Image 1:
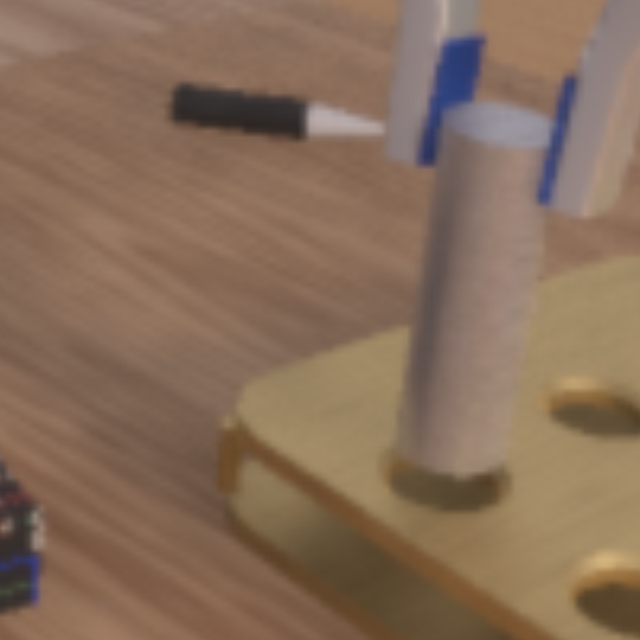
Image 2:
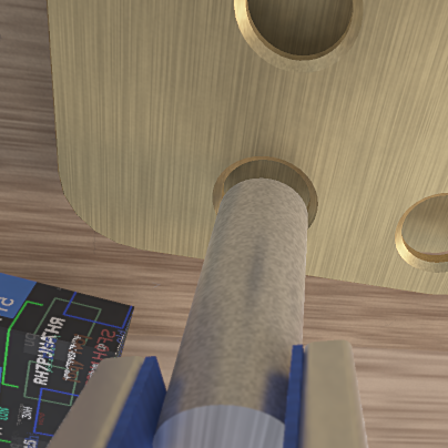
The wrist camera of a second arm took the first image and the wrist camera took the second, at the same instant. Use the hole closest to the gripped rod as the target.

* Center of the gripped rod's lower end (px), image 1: (450,445)
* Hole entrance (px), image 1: (444,473)
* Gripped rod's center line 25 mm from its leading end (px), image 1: (470,325)
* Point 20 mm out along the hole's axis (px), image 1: (460,380)
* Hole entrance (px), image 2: (265,202)
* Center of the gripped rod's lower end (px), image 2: (263,216)
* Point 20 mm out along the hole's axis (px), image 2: (258,250)
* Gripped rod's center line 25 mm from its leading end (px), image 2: (253,283)
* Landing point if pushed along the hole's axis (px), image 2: (266,202)
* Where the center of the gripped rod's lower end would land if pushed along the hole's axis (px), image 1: (445,473)
